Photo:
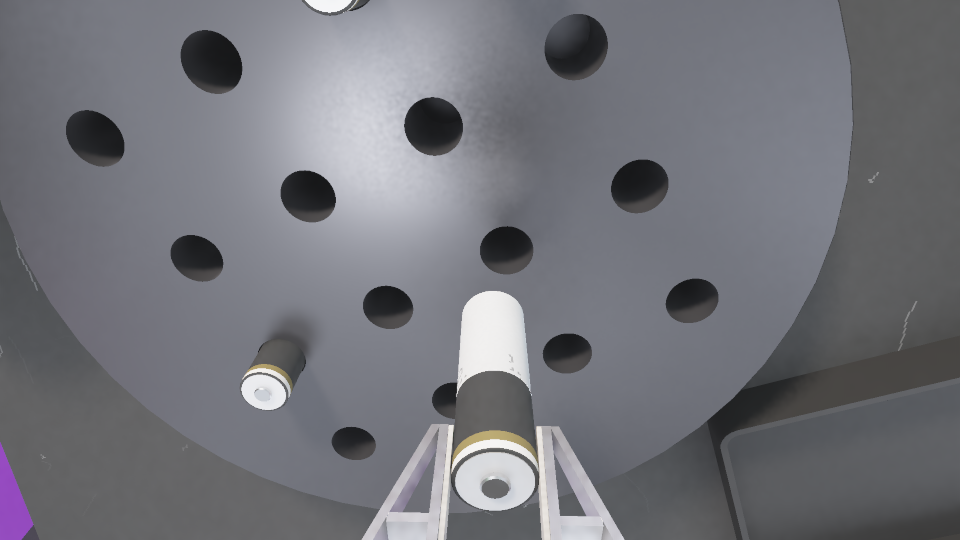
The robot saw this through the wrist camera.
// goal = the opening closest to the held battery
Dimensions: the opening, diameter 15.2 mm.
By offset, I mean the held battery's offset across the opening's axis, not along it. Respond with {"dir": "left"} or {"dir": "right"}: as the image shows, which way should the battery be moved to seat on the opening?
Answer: {"dir": "right"}
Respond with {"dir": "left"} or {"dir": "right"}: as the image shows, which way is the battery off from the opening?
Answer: {"dir": "left"}
